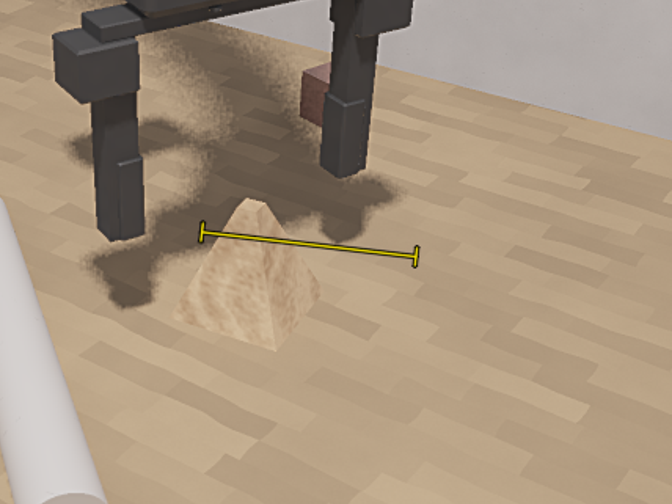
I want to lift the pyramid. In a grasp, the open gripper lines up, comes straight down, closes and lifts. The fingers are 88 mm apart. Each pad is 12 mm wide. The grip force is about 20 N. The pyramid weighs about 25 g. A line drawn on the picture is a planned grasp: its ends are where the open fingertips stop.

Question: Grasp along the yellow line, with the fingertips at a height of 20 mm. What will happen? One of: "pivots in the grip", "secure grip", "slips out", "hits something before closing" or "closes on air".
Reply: slips out
